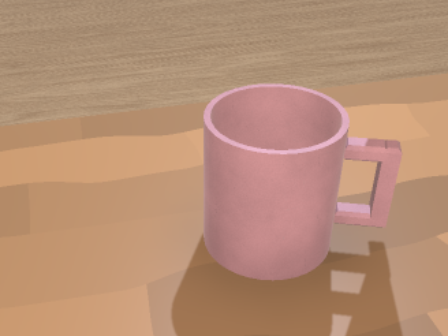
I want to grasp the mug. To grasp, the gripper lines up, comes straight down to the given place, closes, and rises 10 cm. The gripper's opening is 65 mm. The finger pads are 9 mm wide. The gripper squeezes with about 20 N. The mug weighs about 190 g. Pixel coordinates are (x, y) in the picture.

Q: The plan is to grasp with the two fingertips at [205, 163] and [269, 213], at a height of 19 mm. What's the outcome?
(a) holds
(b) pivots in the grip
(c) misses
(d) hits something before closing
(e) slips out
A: a
